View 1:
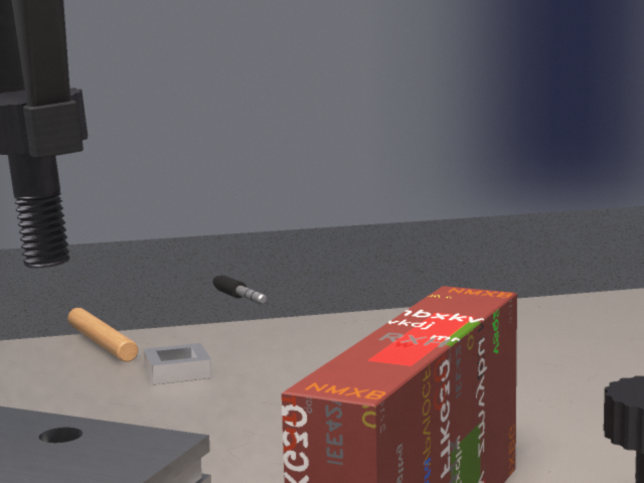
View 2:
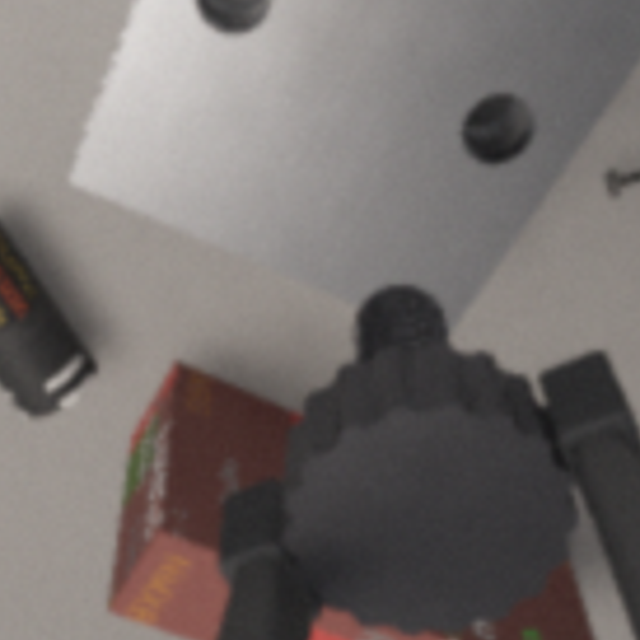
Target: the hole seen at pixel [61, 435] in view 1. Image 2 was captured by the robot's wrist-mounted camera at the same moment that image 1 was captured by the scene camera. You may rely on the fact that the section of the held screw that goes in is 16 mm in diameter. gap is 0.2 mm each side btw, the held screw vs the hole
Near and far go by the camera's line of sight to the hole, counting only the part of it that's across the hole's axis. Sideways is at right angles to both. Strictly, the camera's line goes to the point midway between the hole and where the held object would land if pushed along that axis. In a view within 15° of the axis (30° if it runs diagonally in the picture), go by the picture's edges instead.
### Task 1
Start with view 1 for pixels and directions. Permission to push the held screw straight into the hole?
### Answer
No. Swing the held screw's rear end 4° right, pivoting on its tip. Shift the held screw 29.8 mm away from the camera. Then push it straight in.
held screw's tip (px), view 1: (47, 262)
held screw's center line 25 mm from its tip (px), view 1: (37, 190)
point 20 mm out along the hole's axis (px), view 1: (57, 384)
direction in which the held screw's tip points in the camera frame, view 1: [0.08, 0.96, 0.25]
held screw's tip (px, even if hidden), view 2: (398, 323)
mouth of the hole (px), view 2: (498, 129)
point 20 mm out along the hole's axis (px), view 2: (514, 167)
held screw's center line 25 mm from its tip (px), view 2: (410, 400)
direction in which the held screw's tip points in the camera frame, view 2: [0.02, -0.59, 0.81]
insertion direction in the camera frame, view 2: [-0.02, -0.64, 0.77]
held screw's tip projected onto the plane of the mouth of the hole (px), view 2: (364, 151)
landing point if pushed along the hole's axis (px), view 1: (62, 464)
